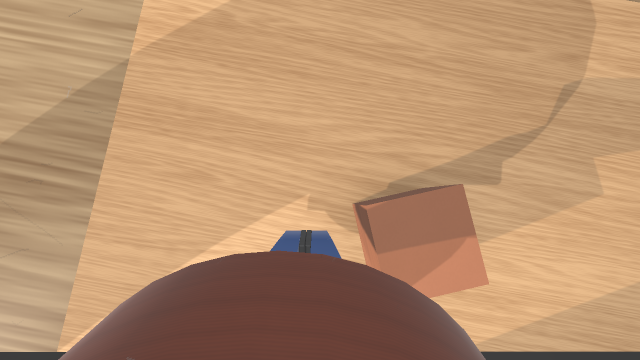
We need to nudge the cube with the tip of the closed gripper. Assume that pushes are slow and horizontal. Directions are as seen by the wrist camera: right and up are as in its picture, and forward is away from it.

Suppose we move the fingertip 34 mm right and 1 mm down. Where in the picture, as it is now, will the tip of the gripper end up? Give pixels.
(381, 237)

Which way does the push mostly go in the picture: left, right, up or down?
right

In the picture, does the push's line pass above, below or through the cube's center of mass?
Through it

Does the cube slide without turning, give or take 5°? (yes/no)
yes

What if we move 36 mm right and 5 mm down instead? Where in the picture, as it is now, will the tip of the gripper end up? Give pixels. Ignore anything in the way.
(385, 247)

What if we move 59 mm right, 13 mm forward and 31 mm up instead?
(422, 170)

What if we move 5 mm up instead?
(305, 225)

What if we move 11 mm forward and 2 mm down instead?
(307, 234)
